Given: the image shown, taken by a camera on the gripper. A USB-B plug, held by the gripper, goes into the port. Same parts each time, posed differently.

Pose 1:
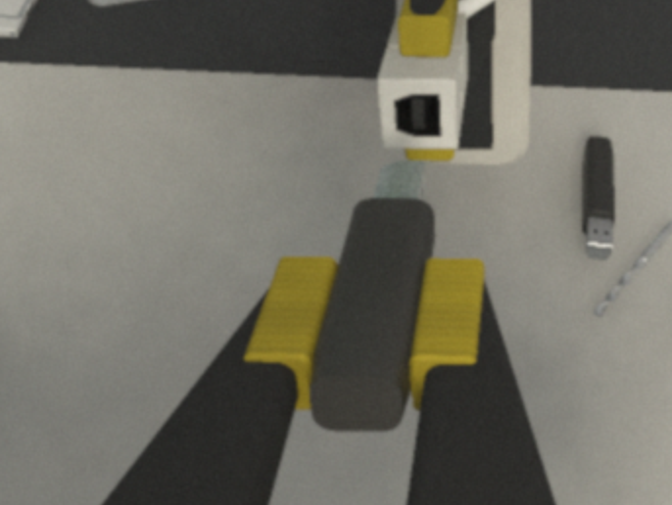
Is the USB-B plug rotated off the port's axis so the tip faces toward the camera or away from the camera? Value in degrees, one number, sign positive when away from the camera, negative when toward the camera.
0

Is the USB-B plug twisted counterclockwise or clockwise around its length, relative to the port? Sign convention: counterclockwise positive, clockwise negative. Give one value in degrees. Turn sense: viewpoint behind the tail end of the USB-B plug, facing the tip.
0
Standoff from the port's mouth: 21.1 mm

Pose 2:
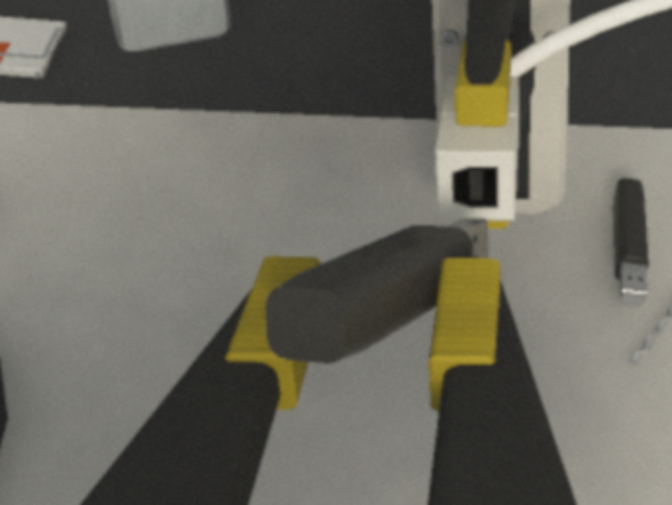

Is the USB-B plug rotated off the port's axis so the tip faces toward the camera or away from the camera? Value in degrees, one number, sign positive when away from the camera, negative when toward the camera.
+22

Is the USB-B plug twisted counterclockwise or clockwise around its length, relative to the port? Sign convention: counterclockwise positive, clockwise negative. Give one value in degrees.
+7
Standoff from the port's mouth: 16.1 mm

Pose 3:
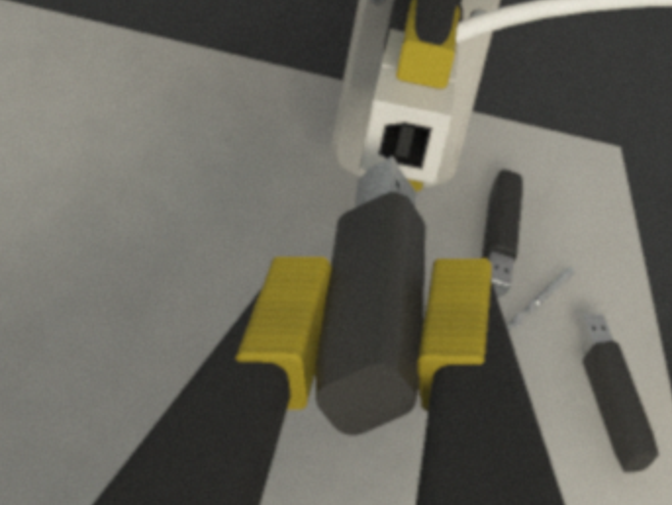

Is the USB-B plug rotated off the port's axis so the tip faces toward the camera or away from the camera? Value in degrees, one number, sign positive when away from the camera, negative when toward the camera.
+2

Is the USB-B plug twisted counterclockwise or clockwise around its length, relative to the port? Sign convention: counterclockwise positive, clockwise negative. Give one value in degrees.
+41
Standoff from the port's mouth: 14.4 mm

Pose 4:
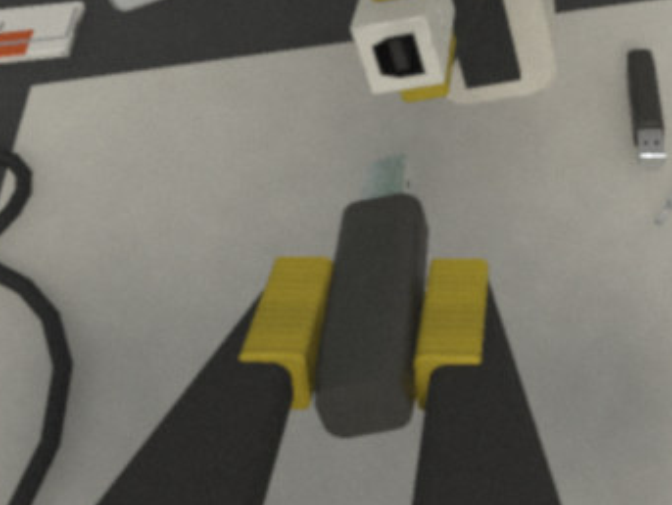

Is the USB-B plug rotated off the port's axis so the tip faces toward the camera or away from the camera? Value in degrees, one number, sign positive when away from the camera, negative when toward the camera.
+2

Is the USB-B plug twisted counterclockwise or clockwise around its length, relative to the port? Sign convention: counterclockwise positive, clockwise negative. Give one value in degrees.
0
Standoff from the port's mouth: 27.5 mm

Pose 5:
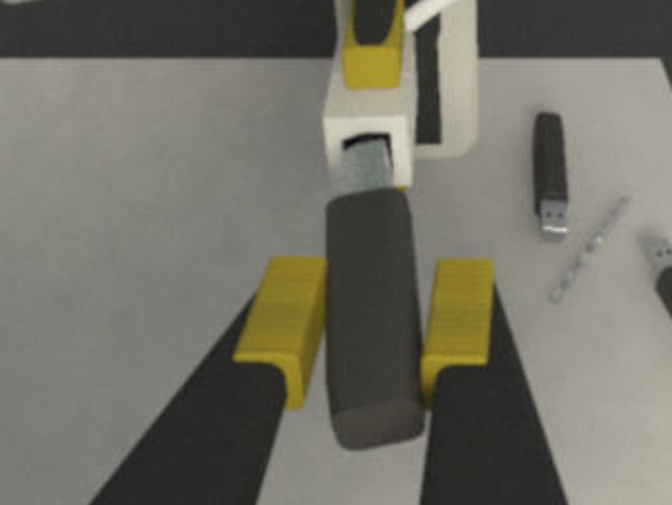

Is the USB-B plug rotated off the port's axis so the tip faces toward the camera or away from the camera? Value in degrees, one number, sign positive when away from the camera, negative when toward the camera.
-5

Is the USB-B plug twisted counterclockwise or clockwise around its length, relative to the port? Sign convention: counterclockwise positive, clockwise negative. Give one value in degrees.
+8
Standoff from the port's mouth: 7.2 mm

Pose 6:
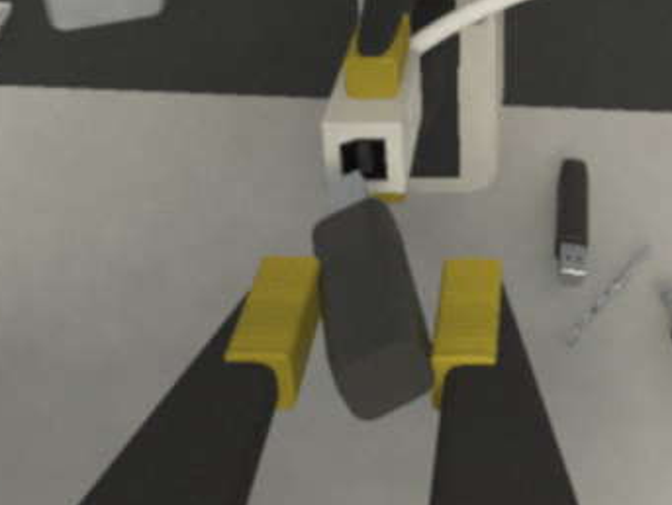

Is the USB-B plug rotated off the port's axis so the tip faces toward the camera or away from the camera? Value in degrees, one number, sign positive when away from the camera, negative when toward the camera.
+11

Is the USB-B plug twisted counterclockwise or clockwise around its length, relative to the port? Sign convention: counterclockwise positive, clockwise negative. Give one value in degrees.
+22
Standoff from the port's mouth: 14.3 mm

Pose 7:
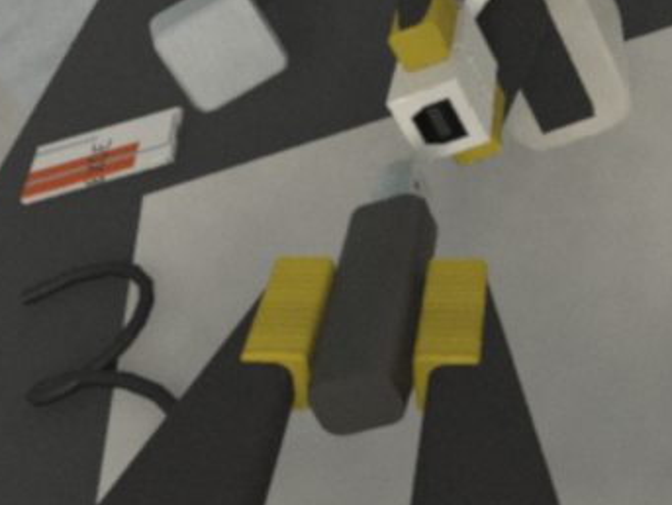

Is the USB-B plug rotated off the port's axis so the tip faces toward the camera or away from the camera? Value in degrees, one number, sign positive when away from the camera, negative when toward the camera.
+2

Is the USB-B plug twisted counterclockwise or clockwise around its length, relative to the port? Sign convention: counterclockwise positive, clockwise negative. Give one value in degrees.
-4
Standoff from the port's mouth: 20.4 mm

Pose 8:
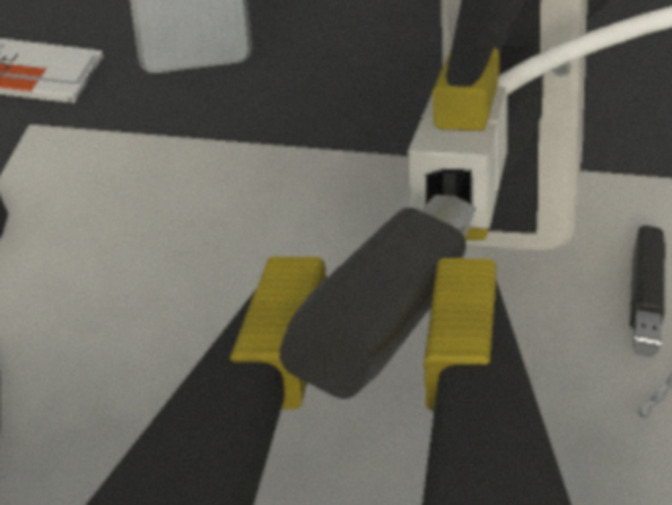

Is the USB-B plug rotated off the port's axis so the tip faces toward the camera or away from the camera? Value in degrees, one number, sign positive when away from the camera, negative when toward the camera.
+8

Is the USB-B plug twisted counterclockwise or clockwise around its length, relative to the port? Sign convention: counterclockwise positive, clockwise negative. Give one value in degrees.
-19
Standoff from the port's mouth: 9.5 mm
